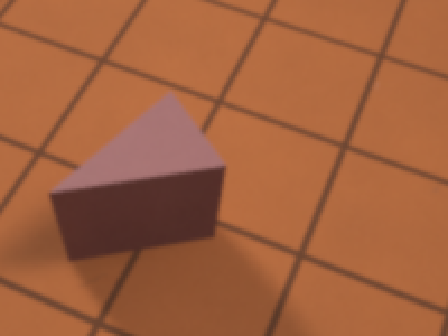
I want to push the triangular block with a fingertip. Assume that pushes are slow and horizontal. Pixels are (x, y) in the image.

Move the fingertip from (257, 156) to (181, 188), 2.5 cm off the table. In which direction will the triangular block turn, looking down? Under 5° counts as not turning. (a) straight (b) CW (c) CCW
b
